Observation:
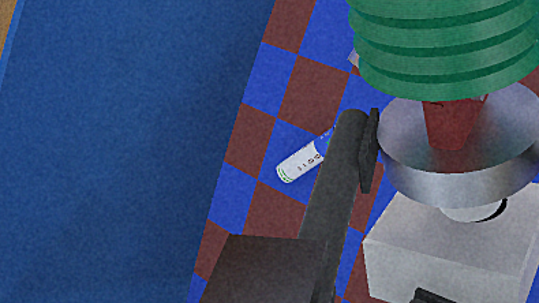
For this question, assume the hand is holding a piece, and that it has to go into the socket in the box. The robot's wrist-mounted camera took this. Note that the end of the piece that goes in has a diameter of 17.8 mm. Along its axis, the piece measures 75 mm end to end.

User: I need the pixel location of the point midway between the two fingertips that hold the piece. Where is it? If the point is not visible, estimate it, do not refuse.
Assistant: [462, 125]
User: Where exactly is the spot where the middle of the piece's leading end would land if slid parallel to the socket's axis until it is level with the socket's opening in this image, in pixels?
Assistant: [469, 225]
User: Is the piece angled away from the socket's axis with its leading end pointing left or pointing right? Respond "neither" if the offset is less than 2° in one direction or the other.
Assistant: right
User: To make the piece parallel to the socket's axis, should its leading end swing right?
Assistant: no
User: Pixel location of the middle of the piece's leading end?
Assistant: [470, 200]
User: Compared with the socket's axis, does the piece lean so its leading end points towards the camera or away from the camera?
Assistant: away
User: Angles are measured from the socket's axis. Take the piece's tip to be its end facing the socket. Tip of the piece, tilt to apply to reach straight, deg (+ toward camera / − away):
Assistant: 3.3°
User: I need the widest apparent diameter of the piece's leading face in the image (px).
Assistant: 61 px
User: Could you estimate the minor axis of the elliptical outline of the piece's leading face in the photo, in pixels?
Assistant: 42 px
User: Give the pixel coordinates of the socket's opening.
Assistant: [473, 199]
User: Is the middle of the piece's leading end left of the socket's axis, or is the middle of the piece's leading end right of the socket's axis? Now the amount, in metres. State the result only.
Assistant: left, 0.001 m
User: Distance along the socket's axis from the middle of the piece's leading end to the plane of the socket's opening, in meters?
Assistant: 0.009 m
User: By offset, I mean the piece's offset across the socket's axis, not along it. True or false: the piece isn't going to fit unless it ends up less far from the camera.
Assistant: False
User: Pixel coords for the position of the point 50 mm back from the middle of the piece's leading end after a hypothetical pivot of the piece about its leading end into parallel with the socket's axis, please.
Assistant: [473, 32]
